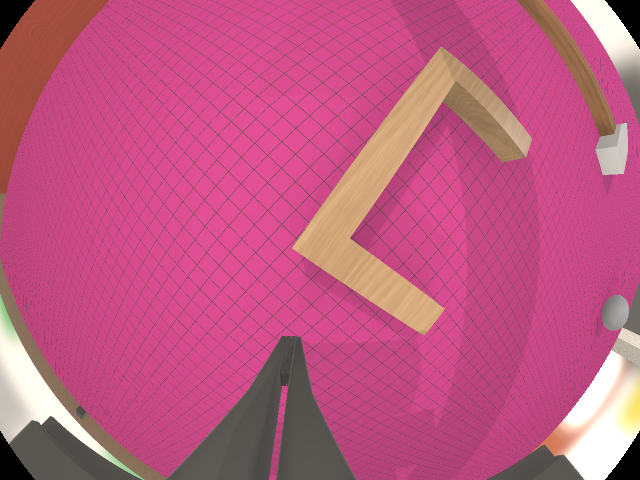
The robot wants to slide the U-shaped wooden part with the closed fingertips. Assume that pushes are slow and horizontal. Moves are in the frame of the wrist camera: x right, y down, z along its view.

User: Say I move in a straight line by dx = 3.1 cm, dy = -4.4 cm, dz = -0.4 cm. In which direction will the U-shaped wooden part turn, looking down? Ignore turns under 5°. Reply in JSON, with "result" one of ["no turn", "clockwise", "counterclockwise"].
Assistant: {"result": "no turn"}
